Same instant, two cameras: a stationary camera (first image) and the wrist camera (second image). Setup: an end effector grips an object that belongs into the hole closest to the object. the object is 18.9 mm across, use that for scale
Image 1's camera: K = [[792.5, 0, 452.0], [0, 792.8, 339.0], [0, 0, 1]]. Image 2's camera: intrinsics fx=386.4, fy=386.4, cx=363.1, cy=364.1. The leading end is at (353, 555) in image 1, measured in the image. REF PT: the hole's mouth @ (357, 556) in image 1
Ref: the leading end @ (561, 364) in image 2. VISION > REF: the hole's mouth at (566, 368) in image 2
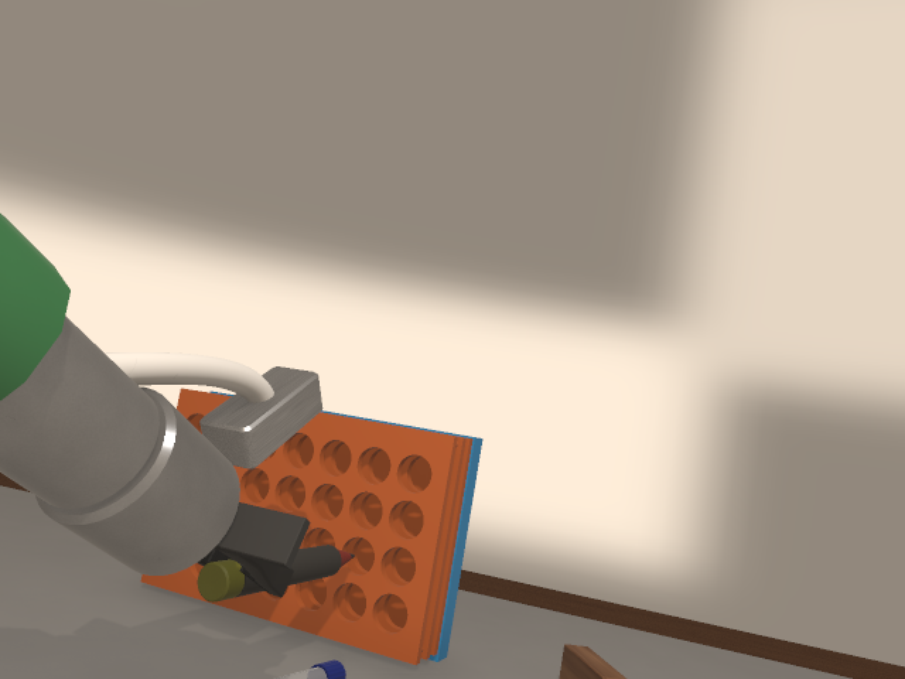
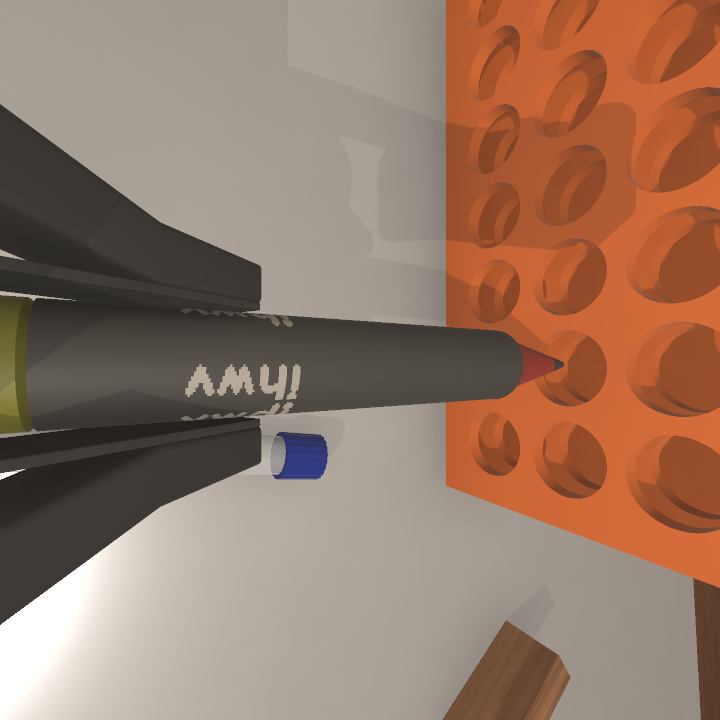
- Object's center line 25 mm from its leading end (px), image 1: (334, 559)
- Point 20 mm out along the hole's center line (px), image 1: (342, 559)
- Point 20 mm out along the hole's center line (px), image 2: (529, 368)
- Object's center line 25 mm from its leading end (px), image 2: (511, 364)
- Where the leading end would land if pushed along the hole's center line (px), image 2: (567, 364)
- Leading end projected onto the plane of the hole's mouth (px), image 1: (356, 555)

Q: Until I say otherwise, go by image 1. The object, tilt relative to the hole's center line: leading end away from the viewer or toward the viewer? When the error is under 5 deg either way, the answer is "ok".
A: ok

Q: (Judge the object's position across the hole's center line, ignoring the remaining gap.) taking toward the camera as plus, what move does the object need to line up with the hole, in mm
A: +1.0 mm

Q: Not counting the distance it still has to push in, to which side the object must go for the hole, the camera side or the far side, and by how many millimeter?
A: To the camera side, 1.0 mm.

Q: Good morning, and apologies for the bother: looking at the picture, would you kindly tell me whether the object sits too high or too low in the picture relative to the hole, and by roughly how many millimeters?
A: Too high, by 0.8 mm

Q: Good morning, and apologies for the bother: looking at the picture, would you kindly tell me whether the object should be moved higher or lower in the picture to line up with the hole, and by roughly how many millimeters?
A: Lower, by 0.8 mm
